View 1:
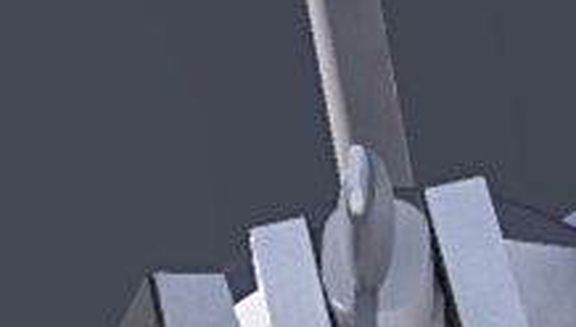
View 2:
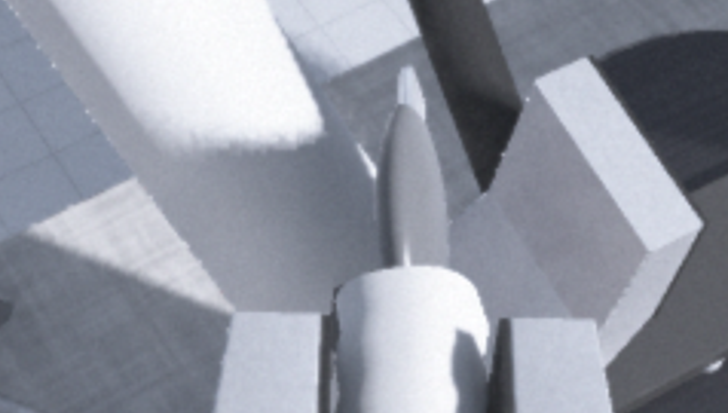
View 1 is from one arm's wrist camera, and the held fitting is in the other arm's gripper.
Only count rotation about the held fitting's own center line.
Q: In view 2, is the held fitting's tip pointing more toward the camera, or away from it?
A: away
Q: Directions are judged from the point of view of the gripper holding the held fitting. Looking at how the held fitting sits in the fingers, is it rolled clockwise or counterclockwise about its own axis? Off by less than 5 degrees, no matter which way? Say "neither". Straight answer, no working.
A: counterclockwise
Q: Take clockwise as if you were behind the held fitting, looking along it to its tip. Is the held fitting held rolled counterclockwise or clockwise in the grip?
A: counterclockwise
